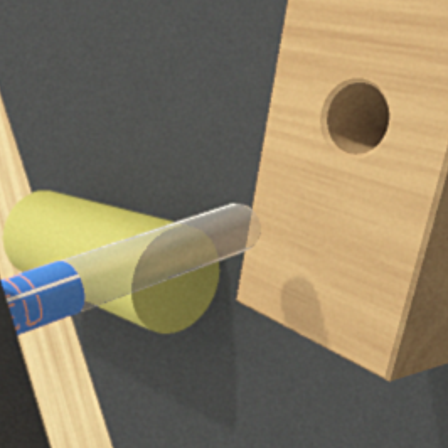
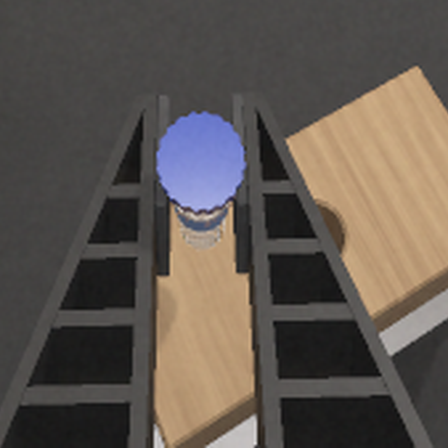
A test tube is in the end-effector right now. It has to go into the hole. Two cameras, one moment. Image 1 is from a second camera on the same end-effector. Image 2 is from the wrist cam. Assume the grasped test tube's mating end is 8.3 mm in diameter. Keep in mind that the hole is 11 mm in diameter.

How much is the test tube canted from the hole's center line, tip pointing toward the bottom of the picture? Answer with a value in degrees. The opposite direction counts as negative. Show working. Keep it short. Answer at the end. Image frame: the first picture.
Tip at (242, 226)
30 mm back along its center line: (109, 272)
If it were straight, that would be at (95, 254)
The difference has a component of 19.6 px toward the bottom of the picture
At about 6.42 px/mm, that's 19.6 / 6.42 = 3.1 mm
Its tail end leans asin(3.1 / 30) = 6° that way, so its tip points toward the top of the picture
Answer: -6
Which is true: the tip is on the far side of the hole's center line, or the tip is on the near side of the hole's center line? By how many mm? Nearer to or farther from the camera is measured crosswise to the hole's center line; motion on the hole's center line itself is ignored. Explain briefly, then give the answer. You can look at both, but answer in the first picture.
The first picture: tip at (242, 226), hole at (353, 119)
The second picture: tip at (202, 224), hole at (315, 235)
Let g be the gap along the axis, d the offset away from the first picture's camera, and s the offset downward in the first picture
s ≈ 14.1 mm
In the first picture it looks 17.5 mm out along the axis: 0.63 g + 0.77 d - 0.06 s = 17.5
In the second picture it looks -19.1 mm across the axis (right is positive): -0.97 d - 0.25 s = -19.1
Solving: g = 9.5 mm, d = 16.1 mm
Answer: Far side, 16.1 mm
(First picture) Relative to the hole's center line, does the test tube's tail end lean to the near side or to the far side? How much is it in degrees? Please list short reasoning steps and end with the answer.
Tip at (242, 226)
30 mm back along its center line: (109, 272)
If it were straight, that would be at (95, 254)
The difference has a component of 9.1 px to the near side
At about 3.71 px/mm, that's 9.1 / 3.71 = 2.5 mm
Its tail end leans asin(2.5 / 30) = 5° that way, so its tip points to the far side
Answer: Near side, 5°
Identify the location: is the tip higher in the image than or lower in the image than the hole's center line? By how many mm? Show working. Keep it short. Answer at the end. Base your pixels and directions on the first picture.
Tip at (242, 226), hole at (353, 119)
Gap along the axis ≈ 9.4 mm
Pushed straight in, it lands at (283, 218)
Its miss has a component of 85.9 px toward the bottom of the picture
Scale that way ≈ 6.08 px/mm
Offset = 85.9 / 6.08 = 14.1 mm
Answer: Lower, 14.1 mm
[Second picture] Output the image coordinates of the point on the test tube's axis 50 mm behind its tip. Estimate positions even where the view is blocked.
(201, 189)
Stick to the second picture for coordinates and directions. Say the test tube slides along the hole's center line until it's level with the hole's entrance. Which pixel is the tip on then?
(201, 236)
